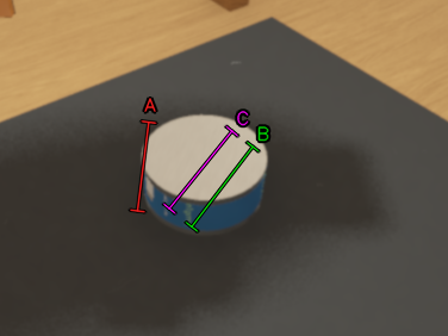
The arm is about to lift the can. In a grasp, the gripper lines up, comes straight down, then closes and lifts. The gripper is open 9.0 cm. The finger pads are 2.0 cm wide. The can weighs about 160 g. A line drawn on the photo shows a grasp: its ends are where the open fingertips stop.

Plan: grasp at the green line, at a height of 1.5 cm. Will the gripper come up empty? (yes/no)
no
